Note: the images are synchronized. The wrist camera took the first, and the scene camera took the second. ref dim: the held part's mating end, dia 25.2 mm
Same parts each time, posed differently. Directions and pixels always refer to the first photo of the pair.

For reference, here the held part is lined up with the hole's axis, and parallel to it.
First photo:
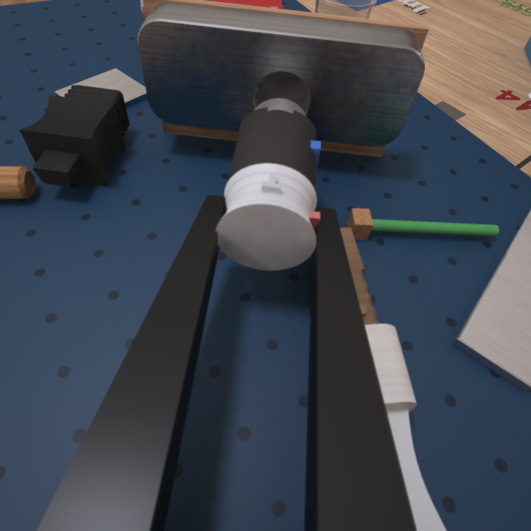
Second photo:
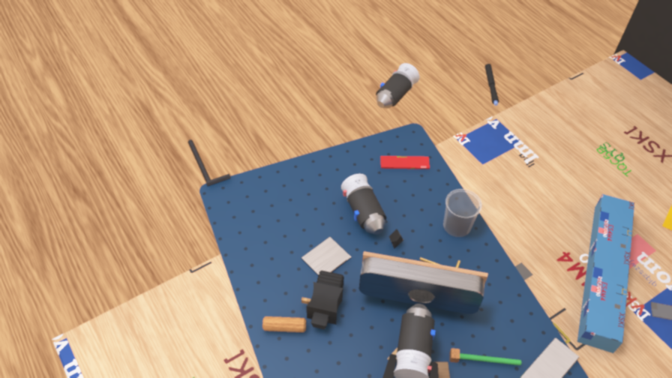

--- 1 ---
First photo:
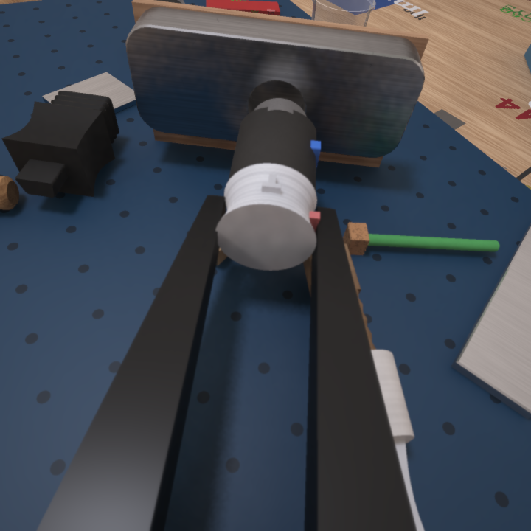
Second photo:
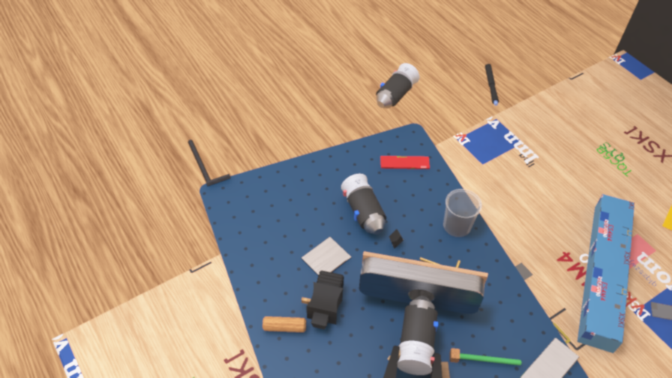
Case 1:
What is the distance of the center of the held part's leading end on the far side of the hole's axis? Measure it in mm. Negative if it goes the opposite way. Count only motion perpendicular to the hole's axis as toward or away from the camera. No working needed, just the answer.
0.8

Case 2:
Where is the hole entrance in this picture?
x=276, y=109

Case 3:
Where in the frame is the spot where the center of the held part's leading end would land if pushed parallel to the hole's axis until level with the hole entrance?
x=280, y=111

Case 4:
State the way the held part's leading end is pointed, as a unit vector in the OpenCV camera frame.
[0.09, -0.79, 0.61]

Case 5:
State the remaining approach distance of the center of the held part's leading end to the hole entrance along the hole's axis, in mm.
2.1 mm

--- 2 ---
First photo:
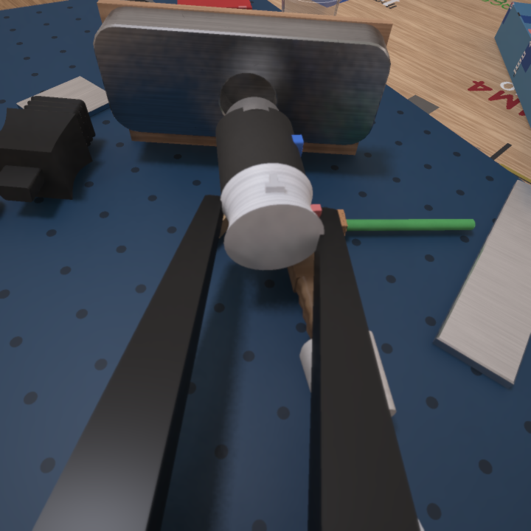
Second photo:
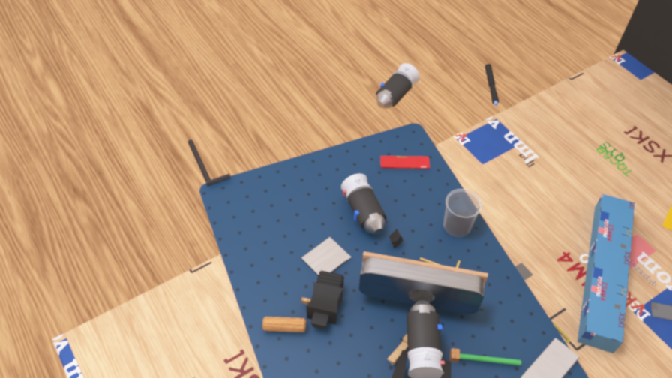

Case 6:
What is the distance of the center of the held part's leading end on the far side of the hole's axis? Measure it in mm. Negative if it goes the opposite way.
0.9

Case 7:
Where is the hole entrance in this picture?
x=248, y=102

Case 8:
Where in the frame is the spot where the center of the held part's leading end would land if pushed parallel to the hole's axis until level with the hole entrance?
x=251, y=104

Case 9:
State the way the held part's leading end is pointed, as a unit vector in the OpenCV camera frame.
[-0.13, -0.79, 0.60]

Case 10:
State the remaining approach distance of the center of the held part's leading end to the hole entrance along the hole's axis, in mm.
6.8 mm
